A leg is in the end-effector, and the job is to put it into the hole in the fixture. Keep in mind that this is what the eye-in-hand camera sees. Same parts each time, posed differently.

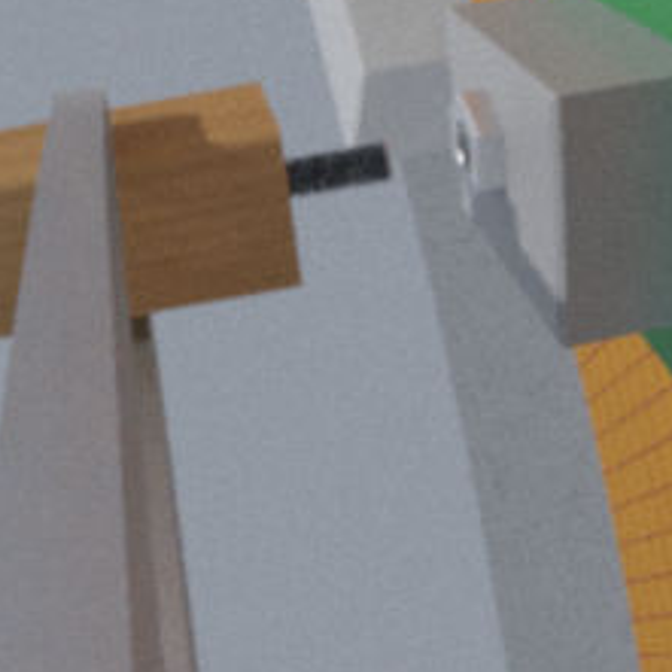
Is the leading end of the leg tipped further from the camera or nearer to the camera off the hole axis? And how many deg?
0°
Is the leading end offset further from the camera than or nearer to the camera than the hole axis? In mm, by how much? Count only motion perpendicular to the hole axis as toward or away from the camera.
0.0 mm
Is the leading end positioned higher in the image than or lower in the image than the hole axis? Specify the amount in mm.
0.0 mm
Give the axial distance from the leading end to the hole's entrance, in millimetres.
11.0 mm

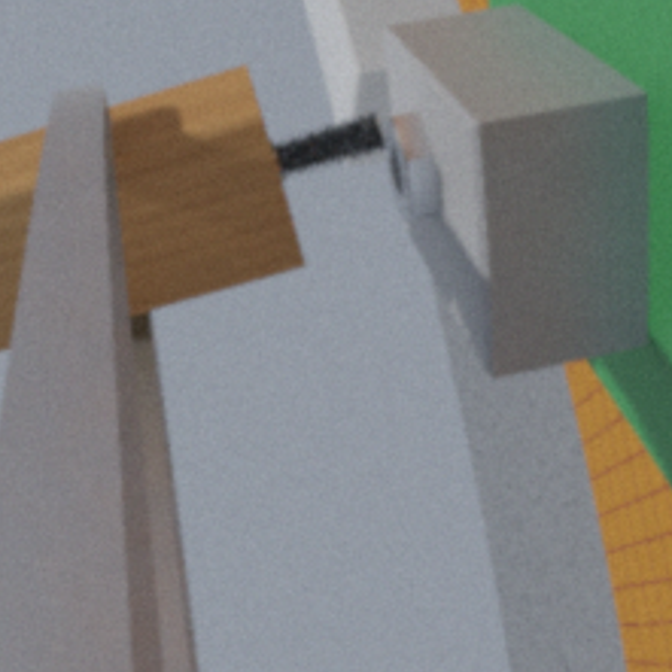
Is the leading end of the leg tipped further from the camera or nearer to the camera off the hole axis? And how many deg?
nearer, 4°
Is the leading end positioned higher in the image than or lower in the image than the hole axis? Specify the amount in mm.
higher, 5.7 mm
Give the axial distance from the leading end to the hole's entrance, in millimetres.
1.1 mm

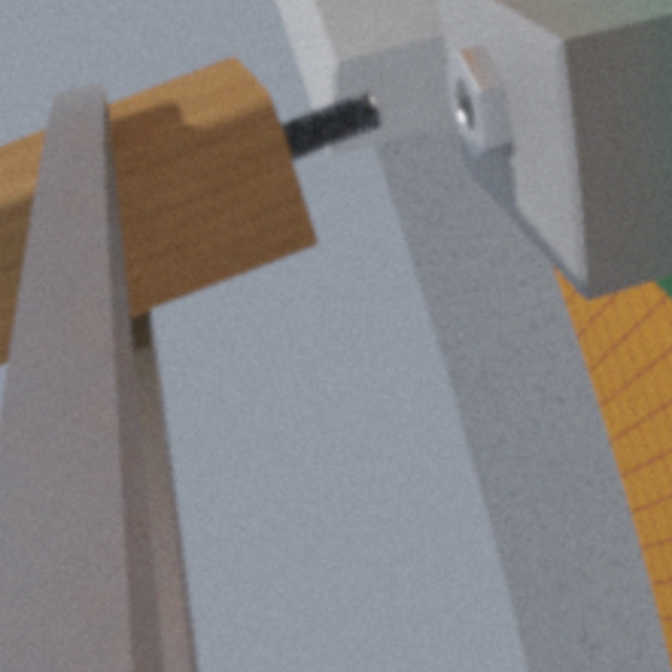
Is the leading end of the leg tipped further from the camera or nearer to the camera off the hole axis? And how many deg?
further, 2°
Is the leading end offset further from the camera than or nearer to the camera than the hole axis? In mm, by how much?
further, 5.8 mm
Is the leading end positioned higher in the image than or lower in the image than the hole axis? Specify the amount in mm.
higher, 2.7 mm
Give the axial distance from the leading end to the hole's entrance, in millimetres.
11.1 mm

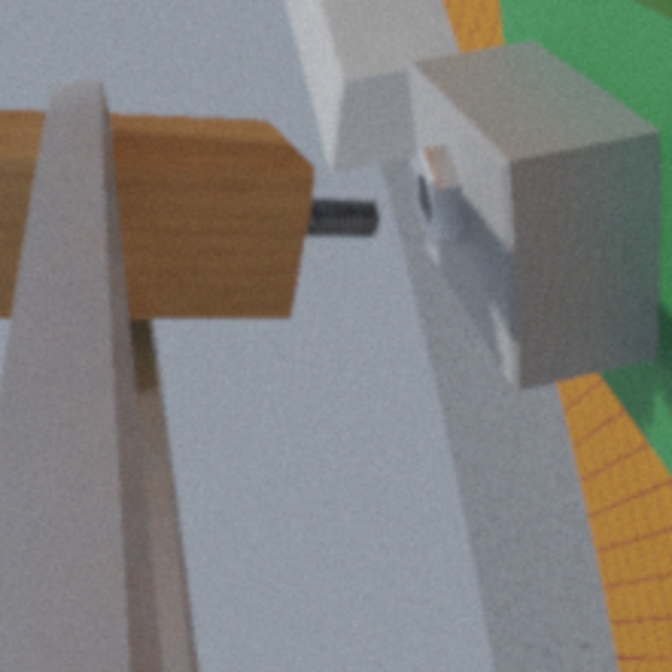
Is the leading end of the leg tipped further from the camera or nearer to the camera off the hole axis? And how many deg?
further, 16°
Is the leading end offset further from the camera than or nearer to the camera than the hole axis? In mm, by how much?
further, 1.1 mm
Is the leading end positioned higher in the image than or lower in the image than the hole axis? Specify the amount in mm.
lower, 1.4 mm
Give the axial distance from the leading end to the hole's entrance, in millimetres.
7.9 mm

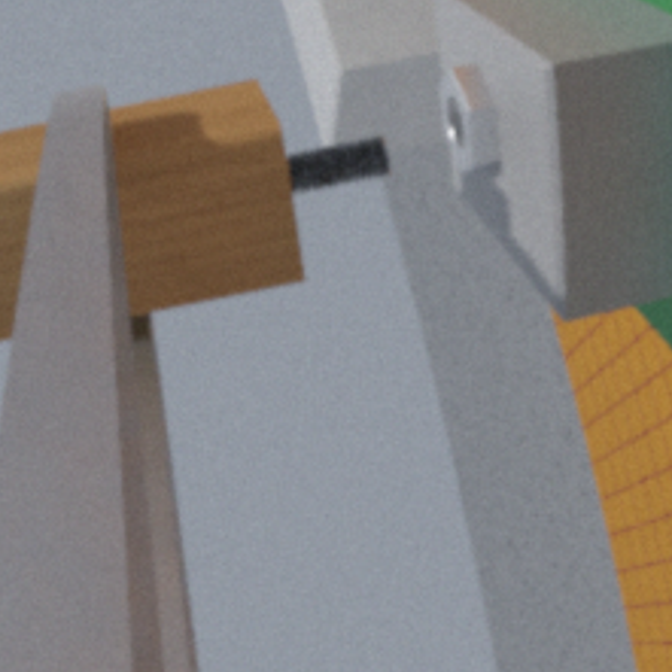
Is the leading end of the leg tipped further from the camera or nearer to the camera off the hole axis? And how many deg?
0°
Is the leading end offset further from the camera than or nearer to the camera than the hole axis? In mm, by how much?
further, 2.5 mm
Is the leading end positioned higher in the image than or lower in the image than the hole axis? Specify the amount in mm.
lower, 2.4 mm
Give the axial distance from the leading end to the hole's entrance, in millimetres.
10.0 mm

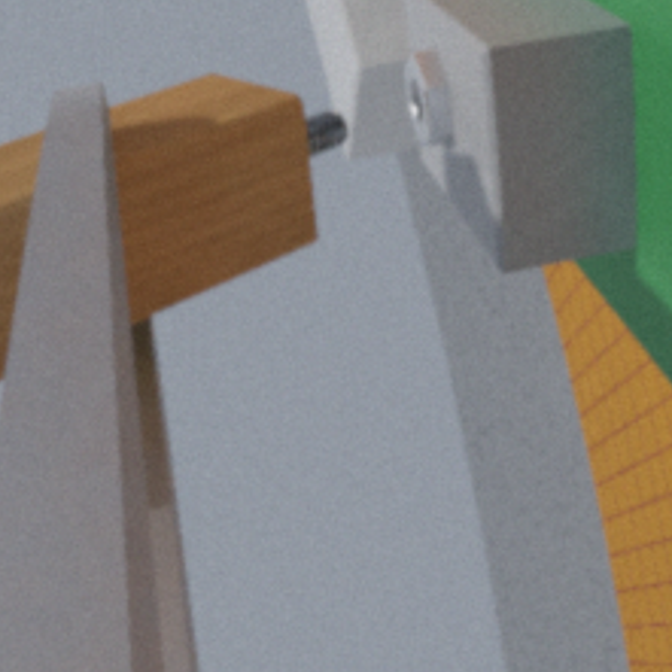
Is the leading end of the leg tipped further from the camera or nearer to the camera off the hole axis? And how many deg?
further, 31°
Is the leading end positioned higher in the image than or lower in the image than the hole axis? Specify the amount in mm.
lower, 1.7 mm
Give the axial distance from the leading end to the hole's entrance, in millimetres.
13.3 mm

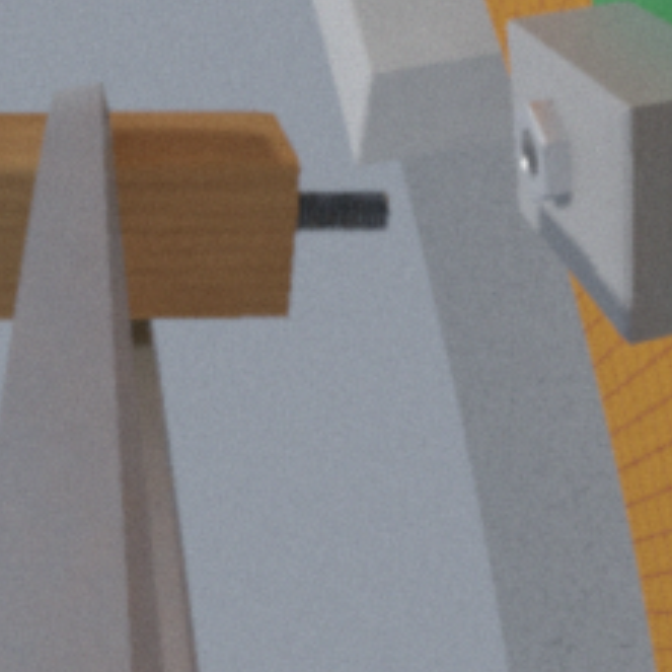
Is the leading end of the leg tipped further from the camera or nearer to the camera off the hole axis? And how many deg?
further, 6°
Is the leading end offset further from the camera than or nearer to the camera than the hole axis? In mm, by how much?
nearer, 2.1 mm
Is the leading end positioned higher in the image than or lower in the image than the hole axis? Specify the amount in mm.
lower, 4.2 mm
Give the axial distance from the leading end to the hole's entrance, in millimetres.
23.1 mm

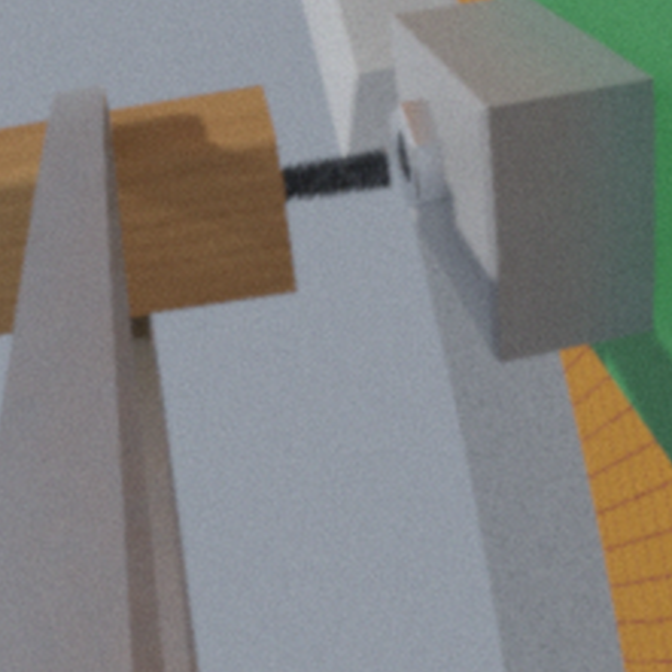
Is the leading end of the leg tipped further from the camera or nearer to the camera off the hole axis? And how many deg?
nearer, 2°
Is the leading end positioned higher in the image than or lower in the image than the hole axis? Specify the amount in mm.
lower, 1.1 mm
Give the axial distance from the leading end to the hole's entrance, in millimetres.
2.4 mm
